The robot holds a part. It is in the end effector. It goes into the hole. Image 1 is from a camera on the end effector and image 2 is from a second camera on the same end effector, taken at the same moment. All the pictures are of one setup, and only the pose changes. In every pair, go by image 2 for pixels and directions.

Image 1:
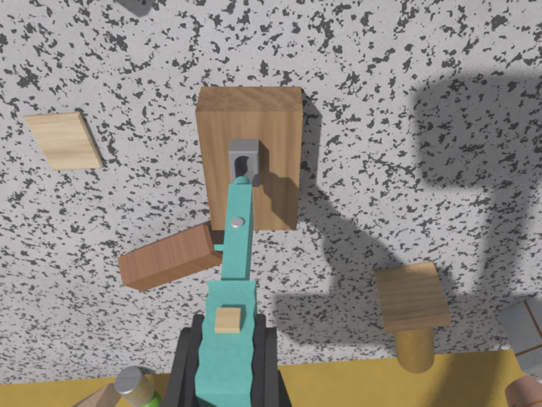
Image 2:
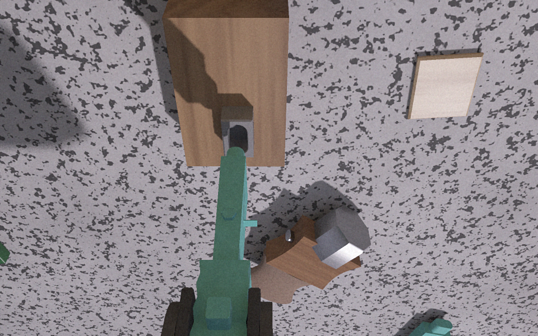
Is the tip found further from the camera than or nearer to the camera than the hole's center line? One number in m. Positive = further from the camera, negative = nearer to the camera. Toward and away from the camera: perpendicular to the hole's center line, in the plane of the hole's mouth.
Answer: 0.0000

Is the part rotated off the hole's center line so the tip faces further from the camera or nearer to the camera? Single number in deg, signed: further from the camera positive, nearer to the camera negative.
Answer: 0

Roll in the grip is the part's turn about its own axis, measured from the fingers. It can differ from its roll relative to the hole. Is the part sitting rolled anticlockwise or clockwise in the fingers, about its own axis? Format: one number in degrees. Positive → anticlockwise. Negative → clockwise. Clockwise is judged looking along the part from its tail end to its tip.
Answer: 0

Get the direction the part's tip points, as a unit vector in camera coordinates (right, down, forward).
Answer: [0.00, -0.69, 0.72]

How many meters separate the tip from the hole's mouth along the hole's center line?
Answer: 0.0077 m

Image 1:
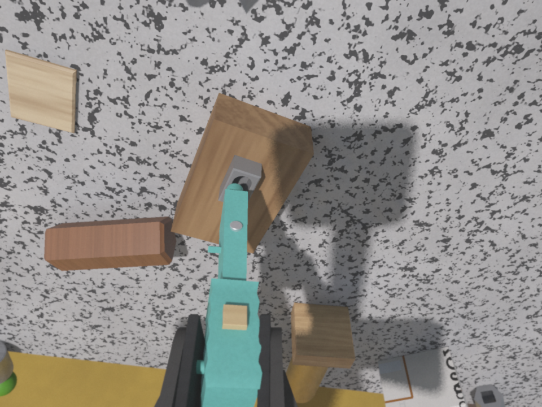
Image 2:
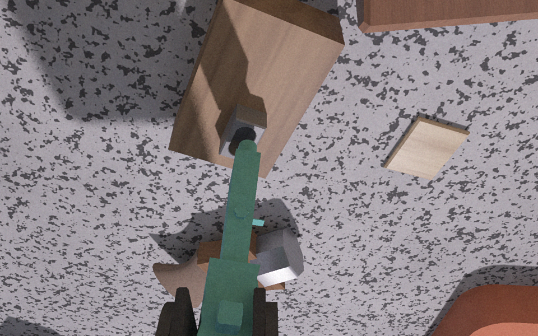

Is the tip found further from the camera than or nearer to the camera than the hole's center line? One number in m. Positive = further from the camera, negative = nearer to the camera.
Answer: 0.0004

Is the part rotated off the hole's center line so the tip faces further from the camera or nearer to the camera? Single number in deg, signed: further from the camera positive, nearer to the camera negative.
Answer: -4

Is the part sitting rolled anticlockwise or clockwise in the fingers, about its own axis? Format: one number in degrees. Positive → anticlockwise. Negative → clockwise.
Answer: -11

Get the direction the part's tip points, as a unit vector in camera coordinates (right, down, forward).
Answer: [0.06, -0.74, 0.67]

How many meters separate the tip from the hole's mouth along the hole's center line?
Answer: 0.0032 m

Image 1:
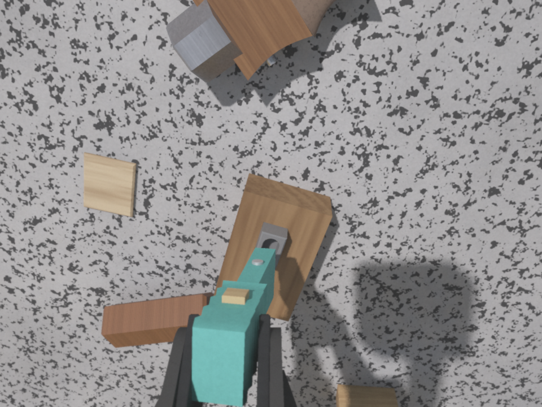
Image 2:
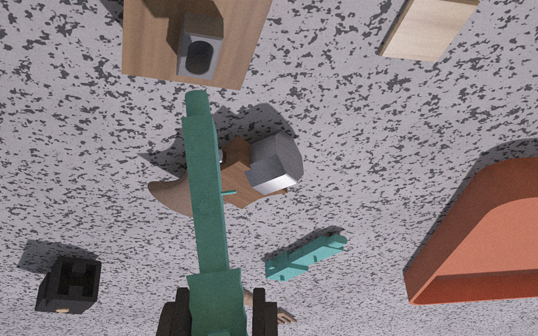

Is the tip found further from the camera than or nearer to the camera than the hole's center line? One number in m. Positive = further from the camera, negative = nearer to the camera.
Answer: 0.0015

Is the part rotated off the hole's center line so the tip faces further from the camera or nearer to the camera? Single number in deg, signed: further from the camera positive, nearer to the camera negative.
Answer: -19

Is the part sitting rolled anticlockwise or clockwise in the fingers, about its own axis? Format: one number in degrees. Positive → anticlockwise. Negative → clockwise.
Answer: -2

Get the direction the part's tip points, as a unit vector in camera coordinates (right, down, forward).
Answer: [-0.13, -0.97, 0.19]

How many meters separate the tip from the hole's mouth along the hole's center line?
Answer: 0.0093 m

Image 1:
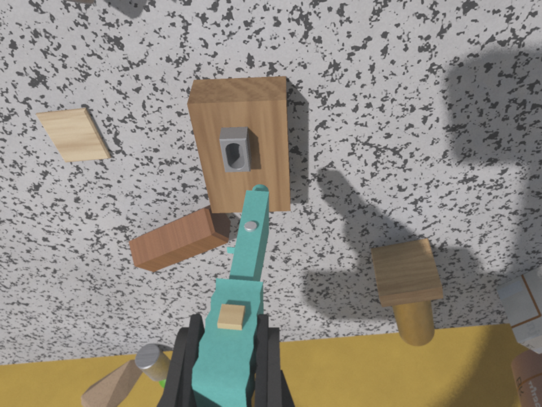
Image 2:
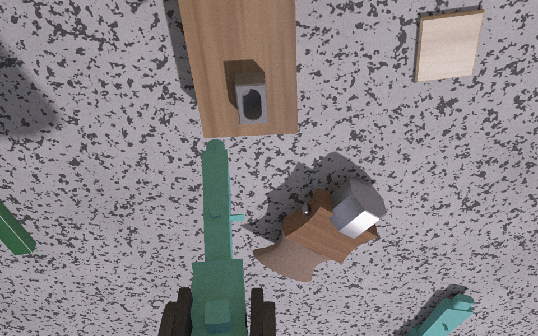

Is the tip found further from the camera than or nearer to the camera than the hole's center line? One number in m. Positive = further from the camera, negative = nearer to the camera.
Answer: 0.0020

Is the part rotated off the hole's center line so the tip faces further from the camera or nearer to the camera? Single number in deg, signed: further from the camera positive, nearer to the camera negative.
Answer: -5

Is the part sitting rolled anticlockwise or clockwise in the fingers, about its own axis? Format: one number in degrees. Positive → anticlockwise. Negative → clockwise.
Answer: 0

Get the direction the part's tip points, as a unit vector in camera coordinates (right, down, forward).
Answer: [-0.09, -0.74, 0.67]

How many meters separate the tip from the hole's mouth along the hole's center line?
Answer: 0.0184 m

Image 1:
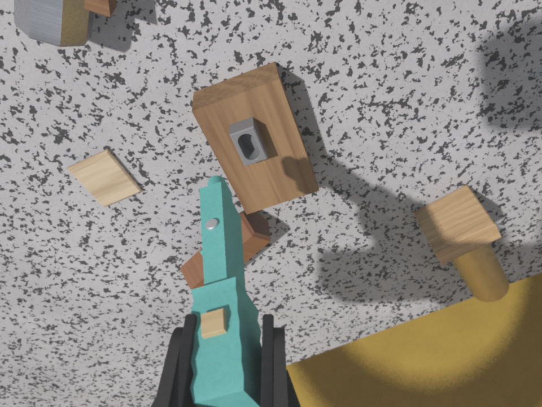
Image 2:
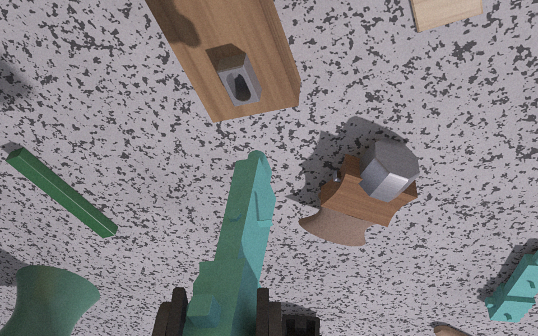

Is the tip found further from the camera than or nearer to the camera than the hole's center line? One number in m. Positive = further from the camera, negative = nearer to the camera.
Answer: 0.0024

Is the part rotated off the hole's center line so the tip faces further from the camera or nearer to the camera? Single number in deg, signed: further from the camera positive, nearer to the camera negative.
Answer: 4

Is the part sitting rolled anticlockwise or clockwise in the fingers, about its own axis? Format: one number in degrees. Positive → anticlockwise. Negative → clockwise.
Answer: 17

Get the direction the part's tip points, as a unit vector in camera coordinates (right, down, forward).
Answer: [0.13, -0.67, 0.73]

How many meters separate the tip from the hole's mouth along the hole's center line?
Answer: 0.0248 m
